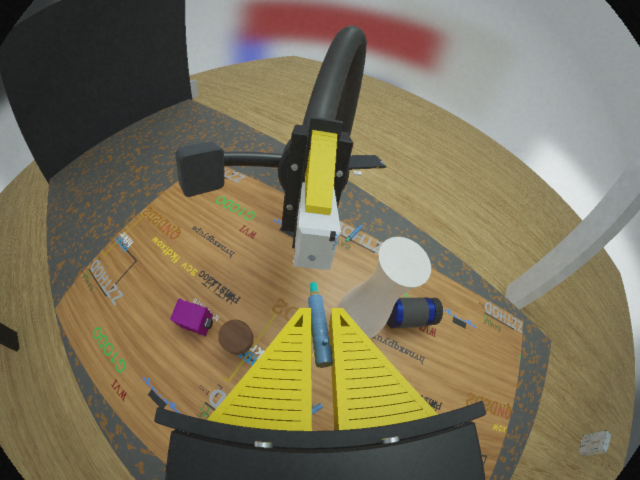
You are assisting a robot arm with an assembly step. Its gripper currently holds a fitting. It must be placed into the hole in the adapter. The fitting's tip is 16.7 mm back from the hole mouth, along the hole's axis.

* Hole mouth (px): (311, 257)
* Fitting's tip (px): (313, 284)
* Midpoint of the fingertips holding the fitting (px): (320, 317)
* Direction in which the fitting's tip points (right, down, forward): [-0.12, -0.65, 0.75]
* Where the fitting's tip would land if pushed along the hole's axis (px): (313, 260)
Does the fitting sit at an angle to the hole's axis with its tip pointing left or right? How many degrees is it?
Left, 5°
